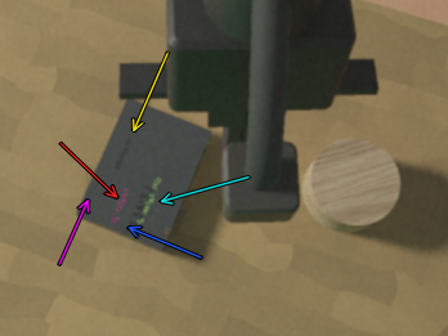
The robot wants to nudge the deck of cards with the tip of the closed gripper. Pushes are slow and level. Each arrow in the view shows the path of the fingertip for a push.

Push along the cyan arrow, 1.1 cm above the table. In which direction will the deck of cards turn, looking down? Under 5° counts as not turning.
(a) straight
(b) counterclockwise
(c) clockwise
c
